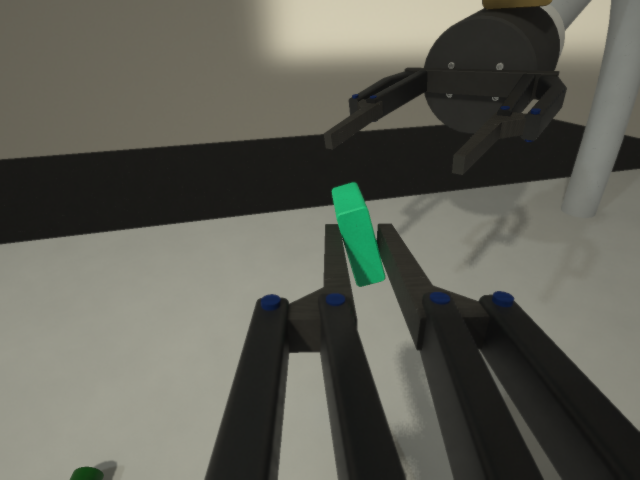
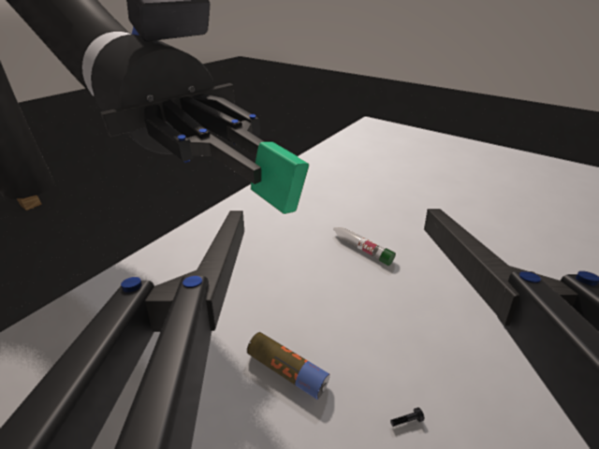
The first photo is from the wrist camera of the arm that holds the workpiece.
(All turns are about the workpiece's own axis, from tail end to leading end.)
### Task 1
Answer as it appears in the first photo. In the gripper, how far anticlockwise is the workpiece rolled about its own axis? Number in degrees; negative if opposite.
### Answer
17
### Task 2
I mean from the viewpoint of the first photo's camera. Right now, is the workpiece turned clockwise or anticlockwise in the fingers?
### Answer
anticlockwise
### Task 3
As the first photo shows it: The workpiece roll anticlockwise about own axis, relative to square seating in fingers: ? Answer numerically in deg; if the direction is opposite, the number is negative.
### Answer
17
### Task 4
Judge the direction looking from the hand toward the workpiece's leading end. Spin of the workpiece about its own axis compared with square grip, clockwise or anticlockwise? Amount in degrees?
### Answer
anticlockwise, 17°
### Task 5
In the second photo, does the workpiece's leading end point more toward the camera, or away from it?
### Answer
toward
